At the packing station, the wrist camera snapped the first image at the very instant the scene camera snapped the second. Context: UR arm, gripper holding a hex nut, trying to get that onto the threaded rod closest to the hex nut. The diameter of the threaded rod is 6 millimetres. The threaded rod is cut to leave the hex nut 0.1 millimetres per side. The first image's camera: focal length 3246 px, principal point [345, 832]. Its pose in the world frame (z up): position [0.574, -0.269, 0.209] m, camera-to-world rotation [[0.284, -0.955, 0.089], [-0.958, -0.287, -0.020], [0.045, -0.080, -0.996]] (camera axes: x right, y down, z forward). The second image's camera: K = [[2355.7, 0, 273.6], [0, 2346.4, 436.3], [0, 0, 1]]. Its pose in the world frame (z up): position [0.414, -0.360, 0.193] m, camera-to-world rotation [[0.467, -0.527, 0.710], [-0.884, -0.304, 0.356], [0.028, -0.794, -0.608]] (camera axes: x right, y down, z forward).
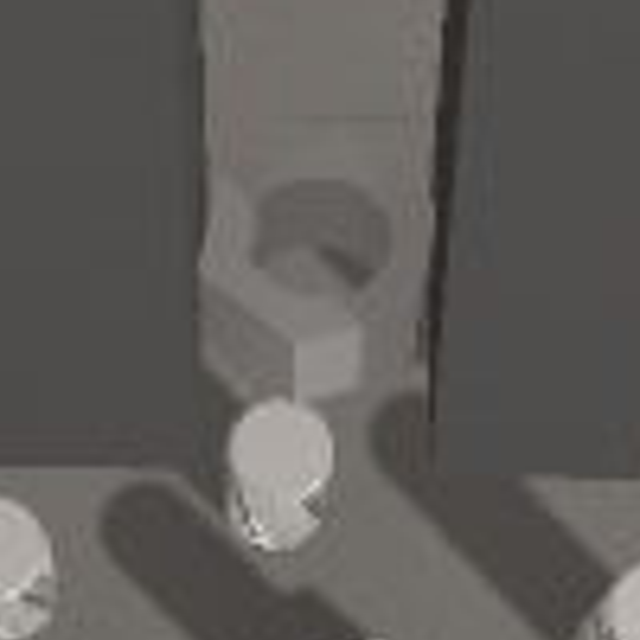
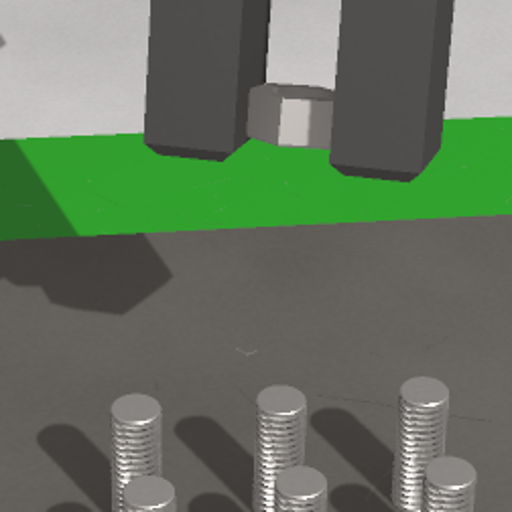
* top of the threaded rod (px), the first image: [281, 449]
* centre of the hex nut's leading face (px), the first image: [315, 304]
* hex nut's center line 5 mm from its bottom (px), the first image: [319, 239]
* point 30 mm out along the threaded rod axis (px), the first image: [297, 319]
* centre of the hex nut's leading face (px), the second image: [296, 139]
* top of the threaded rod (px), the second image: [281, 399]
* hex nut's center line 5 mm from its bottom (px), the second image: [300, 93]
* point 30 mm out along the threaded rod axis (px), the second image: [289, 175]
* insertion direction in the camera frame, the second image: [-0.03, 0.79, 0.61]
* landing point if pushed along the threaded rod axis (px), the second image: [286, 402]
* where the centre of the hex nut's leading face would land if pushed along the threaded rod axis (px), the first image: [293, 457]
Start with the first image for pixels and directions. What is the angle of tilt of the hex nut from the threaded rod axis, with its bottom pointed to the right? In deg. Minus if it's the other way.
0
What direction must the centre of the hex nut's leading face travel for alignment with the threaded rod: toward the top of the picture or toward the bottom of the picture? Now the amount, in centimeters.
0.05 cm up
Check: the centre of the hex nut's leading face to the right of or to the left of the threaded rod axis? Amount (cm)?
0.07 cm right
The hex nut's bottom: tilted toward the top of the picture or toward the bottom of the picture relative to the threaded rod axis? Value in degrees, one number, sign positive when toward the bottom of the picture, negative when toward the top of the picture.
20
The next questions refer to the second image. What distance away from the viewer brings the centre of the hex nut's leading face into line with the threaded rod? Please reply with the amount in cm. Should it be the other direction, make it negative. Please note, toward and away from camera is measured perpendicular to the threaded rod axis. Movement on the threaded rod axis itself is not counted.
0.06
